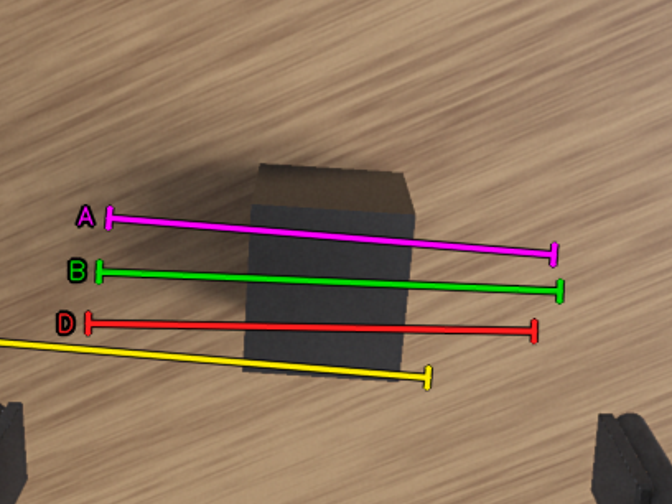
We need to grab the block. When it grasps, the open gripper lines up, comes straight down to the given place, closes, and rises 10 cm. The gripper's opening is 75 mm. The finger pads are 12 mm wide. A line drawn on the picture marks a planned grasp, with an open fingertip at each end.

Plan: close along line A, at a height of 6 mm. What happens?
It's held firmly, and lifts cleanly.
